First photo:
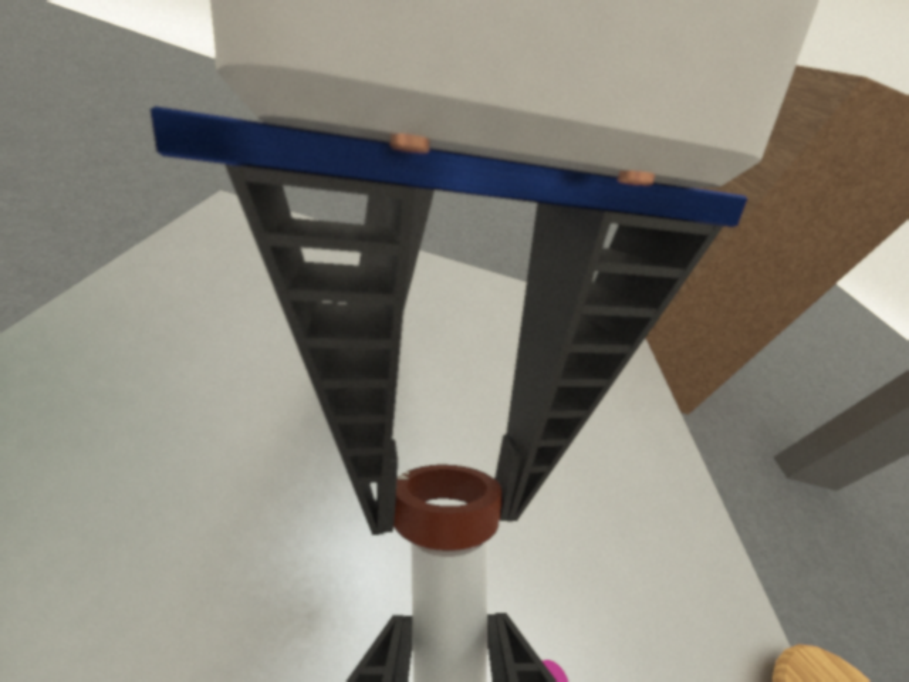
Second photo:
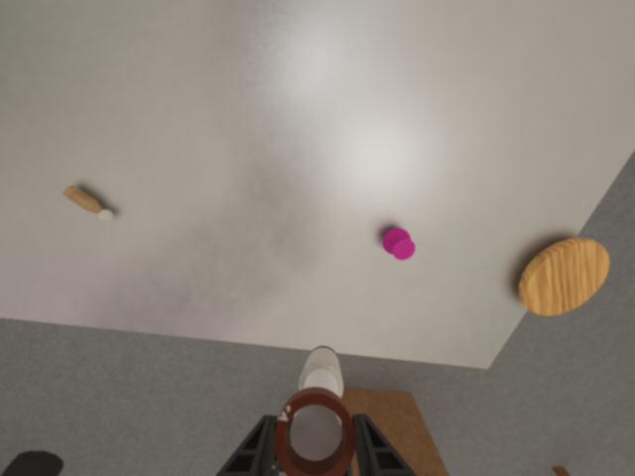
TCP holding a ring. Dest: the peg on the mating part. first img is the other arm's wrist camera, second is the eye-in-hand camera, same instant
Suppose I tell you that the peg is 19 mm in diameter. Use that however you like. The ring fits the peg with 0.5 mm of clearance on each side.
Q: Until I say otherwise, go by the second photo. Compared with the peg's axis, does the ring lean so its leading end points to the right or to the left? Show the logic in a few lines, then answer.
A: Leading end at (315, 427)
10 mm back along its center line: (315, 440)
If it were straight, that would be at (313, 440)
The difference has a component of 1.6 px to the right
At about 3.09 px/mm, that's 1.6 / 3.09 = 0.5 mm
Its back end leans asin(0.5 / 10) = 3° that way, so its leading end points to the left
Answer: Left
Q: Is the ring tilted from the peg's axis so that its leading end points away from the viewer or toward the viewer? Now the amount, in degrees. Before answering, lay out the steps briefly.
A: Leading end at (315, 427)
10 mm back along its center line: (315, 440)
If it were straight, that would be at (313, 440)
The difference has a component of 0.3 px toward the viewer
At about 3.57 px/mm, that's 0.3 / 3.57 = 0.1 mm
Its back end leans asin(0.1 / 10) = 1° that way, so its leading end points away from the viewer
Answer: 1° away
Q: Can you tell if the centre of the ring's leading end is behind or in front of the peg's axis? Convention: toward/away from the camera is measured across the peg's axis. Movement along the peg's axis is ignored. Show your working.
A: The second photo: leading end at (315, 427), peg at (316, 433)
The first photo: leading end at (445, 518), peg at (449, 532)
Let g be the gap along the axis, d the offset away from the second photo's camera, and s the offset to the right in the second photo
s ≈ -0.6 mm
In the second photo it looks -1.6 mm out along the axis: 0.36 g + 0.93 d + 0.01 s = -1.6
In the first photo it looks 3.0 mm out along the axis: 0.85 g - 0.52 d + 0.05 s = 3.0
Solving: g = 2.0 mm, d = -2.5 mm
Answer: In front
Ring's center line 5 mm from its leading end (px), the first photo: (446, 499)
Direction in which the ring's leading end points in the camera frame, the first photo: [-0.04, 1.00, 0.07]
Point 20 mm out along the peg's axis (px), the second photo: (312, 463)
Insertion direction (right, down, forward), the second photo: [0.04, 0.26, 0.96]
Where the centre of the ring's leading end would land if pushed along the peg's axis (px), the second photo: (315, 425)
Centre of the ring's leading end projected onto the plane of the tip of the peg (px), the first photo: (445, 526)
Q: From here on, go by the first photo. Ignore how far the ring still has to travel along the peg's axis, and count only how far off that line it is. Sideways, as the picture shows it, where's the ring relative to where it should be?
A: Too far left
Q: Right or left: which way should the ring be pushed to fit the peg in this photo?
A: It should be pushed to the right.
